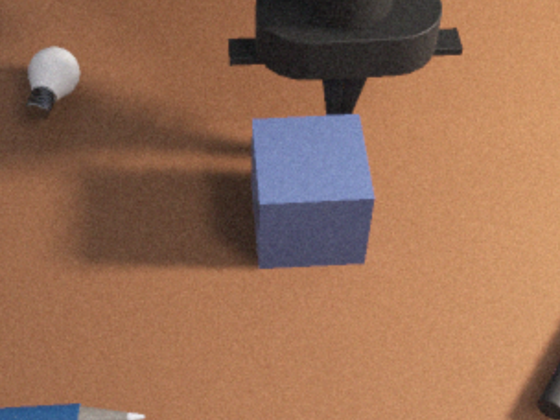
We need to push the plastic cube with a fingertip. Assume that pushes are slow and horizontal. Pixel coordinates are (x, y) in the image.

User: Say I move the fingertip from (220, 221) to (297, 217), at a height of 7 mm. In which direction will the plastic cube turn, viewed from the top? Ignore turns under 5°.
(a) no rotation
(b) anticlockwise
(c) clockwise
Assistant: a
